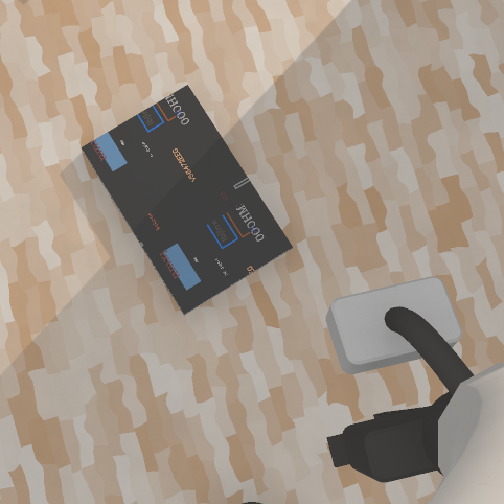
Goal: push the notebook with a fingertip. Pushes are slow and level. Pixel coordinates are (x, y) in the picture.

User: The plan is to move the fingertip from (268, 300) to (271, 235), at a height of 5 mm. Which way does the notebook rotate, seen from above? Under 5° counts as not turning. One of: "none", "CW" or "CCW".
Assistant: CCW
